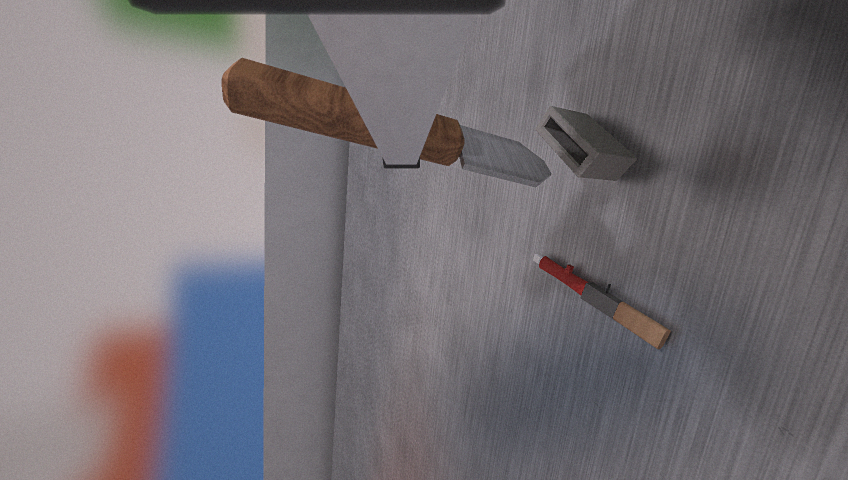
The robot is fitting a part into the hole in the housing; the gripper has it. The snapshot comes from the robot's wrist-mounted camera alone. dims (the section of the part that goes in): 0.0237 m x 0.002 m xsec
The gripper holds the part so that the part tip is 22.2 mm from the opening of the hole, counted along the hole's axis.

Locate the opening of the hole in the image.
(563, 139)

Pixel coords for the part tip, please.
(547, 168)

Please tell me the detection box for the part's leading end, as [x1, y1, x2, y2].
[542, 161, 551, 176]

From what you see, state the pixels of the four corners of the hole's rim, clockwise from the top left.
(549, 116), (586, 154), (578, 165), (542, 126)

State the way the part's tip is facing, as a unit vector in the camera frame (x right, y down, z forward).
[0.95, 0.18, 0.25]

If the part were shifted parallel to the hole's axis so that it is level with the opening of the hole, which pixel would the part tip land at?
(591, 173)

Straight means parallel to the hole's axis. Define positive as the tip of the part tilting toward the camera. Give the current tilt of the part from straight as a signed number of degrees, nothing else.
13

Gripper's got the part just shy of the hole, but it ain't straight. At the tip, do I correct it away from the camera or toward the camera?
Away

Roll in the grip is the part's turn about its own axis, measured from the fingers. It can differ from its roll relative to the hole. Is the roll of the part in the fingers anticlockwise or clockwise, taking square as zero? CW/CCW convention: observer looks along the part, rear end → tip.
anticlockwise

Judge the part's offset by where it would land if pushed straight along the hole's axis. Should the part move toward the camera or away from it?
away

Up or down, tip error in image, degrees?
Down 7°

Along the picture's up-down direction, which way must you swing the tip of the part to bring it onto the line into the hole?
Upward

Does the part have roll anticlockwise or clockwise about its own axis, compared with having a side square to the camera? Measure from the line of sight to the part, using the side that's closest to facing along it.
clockwise
